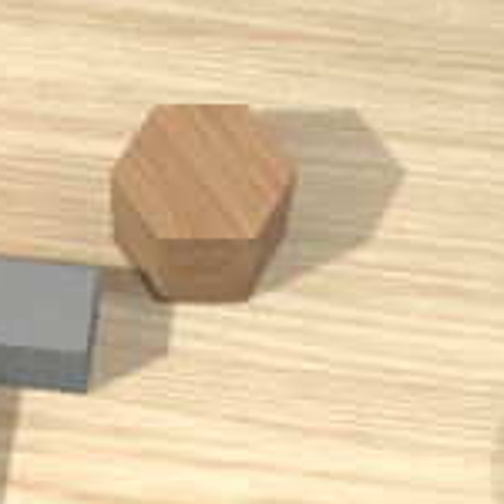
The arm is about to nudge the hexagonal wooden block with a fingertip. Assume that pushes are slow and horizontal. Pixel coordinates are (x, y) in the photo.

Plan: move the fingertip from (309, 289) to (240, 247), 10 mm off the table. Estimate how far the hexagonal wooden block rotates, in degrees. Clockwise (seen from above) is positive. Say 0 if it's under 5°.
0
